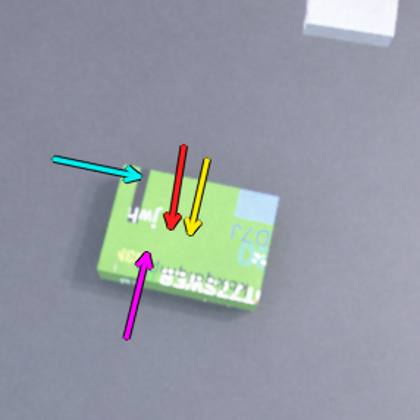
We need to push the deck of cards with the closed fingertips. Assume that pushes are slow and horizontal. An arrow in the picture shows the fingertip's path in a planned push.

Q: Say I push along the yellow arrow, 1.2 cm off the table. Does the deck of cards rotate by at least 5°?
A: No.
